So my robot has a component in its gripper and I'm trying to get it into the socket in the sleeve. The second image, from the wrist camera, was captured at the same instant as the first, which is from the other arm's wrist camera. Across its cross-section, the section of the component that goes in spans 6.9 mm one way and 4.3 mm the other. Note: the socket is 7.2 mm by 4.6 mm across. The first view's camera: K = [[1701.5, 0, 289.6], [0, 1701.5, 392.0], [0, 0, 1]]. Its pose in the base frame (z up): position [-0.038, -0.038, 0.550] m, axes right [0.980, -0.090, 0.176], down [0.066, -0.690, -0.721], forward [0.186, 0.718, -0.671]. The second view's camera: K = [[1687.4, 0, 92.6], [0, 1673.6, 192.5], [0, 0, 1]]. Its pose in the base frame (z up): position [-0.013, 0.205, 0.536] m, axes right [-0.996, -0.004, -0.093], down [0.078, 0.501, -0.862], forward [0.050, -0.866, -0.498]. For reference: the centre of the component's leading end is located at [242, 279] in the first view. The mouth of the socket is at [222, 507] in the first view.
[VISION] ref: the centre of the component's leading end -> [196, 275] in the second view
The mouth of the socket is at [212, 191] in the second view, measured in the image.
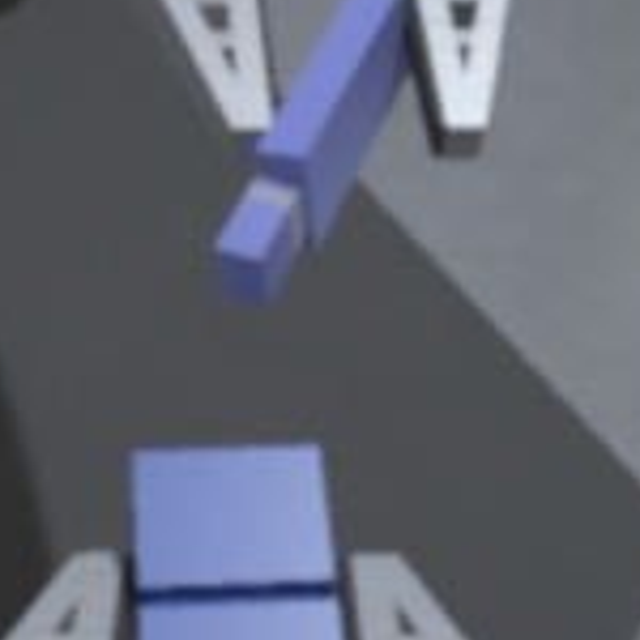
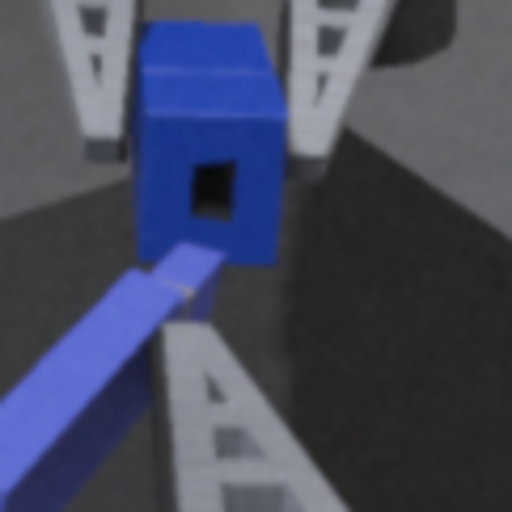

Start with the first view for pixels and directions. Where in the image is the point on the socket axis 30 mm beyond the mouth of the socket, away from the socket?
[201, 241]

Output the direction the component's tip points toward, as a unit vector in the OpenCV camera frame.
[-0.34, 0.68, -0.64]

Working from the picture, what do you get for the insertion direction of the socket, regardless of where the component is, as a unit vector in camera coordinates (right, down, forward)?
[0.09, 0.78, -0.62]

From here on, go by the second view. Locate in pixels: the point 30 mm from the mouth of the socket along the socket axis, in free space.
[238, 322]

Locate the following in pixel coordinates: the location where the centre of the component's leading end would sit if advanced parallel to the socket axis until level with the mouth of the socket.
[181, 177]

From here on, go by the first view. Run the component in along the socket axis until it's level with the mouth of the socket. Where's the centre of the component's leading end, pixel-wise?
[263, 496]

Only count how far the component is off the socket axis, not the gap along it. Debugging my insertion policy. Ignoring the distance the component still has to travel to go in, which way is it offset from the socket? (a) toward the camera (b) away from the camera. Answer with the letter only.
a

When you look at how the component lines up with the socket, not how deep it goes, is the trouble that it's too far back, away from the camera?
No

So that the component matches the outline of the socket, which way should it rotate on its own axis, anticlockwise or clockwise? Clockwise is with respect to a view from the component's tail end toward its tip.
Anticlockwise

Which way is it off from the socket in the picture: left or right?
Right

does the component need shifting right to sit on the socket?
no

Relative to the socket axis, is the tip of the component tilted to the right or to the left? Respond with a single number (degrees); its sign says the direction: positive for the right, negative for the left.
-25

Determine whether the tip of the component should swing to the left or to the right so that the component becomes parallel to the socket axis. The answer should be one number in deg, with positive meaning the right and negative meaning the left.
25

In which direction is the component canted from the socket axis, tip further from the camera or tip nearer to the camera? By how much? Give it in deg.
6 degrees nearer

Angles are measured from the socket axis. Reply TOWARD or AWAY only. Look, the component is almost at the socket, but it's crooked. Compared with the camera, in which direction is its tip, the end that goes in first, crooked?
TOWARD

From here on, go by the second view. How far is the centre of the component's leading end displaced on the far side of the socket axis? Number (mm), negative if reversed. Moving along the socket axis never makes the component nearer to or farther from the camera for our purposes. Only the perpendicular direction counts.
-2.1

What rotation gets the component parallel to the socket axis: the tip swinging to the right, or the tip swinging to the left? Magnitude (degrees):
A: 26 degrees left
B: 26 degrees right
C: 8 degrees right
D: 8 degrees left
A
